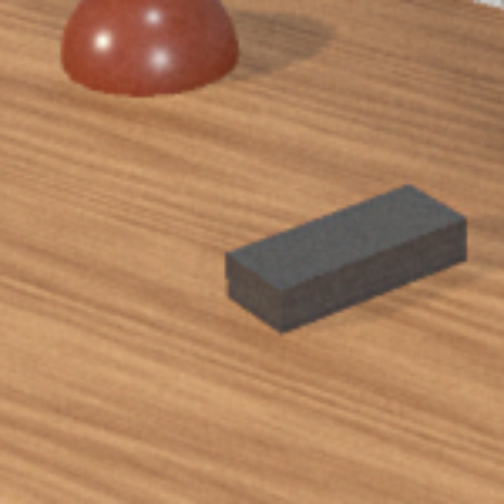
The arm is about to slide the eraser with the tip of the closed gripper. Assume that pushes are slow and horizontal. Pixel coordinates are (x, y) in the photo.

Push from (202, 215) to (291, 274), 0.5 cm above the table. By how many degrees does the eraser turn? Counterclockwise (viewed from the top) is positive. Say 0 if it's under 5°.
23
